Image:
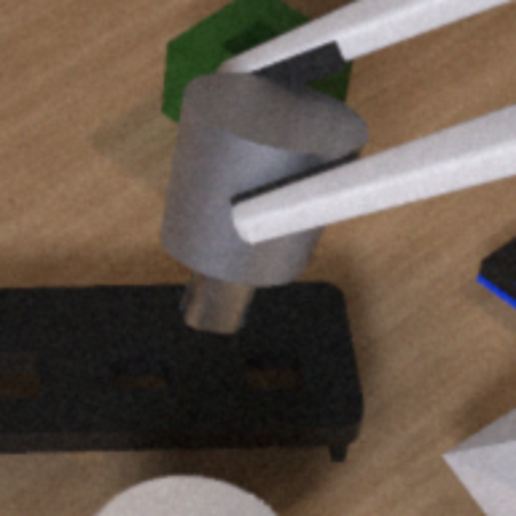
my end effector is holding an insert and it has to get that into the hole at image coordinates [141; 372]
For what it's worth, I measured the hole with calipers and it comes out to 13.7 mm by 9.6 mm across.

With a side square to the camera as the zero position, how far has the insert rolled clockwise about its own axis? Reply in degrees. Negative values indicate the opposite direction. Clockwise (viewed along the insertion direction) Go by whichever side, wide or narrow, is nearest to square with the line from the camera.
-16

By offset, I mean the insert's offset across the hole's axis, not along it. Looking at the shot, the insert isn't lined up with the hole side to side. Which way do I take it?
Left

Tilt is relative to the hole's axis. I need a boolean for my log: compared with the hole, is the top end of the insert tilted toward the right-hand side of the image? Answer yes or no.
yes

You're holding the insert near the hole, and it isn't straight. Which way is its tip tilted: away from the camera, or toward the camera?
toward

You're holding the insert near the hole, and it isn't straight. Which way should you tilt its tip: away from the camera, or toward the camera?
away

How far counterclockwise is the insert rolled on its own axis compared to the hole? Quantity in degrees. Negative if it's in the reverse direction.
-1

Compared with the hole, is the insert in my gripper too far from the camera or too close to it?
It's too close to the camera.

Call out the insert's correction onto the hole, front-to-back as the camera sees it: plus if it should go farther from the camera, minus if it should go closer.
+5.6 mm
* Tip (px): x=210, y=319
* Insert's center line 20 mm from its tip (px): x=238, y=232
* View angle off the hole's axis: 42 degrees
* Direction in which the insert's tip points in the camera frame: [-0.20, 0.74, 0.64]
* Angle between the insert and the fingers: 53 degrees
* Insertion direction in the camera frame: [0.00, 0.59, 0.81]

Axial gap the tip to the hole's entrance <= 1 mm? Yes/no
No
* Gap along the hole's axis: 23.4 mm
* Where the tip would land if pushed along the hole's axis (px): x=201, y=398
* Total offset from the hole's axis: 14.1 mm
